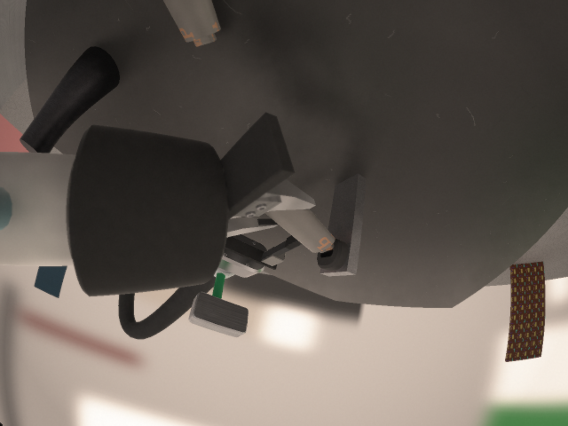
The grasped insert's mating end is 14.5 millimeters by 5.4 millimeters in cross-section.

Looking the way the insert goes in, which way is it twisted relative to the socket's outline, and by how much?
Counterclockwise, 14.3°
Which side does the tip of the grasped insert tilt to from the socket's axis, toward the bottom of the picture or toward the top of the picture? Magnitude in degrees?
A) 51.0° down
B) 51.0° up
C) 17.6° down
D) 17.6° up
C
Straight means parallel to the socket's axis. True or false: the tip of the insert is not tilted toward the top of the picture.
True
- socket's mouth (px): (326, 253)
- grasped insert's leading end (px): (326, 248)
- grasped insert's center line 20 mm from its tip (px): (310, 233)
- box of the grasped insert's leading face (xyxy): [320, 244, 333, 252]
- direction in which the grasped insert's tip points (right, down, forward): [0.68, 0.65, 0.33]
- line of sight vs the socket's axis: 54.7°
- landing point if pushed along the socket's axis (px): (328, 249)
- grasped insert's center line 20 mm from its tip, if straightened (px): (306, 240)
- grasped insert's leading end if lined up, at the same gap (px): (324, 252)
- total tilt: 17.6°
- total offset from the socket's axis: 3.4 mm
